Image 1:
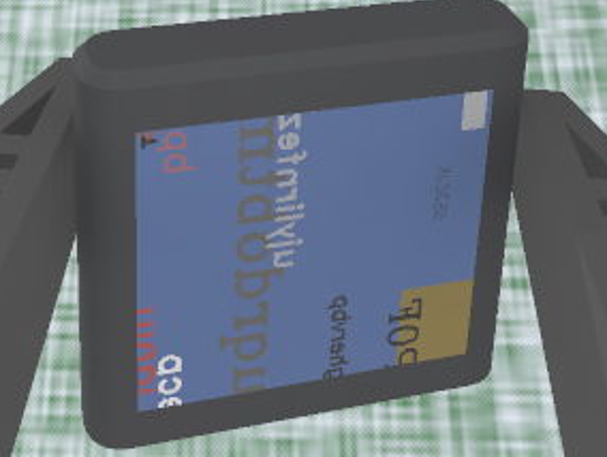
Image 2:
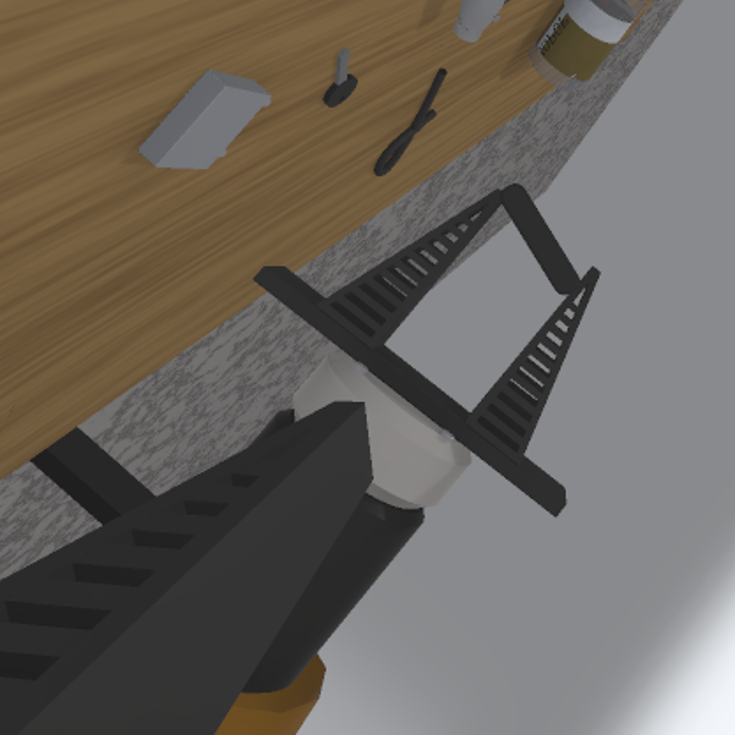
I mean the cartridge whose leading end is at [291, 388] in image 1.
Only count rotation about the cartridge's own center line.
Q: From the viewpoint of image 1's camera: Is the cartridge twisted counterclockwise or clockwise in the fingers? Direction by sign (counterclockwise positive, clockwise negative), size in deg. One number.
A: 19
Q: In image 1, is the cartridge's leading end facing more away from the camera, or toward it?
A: Away
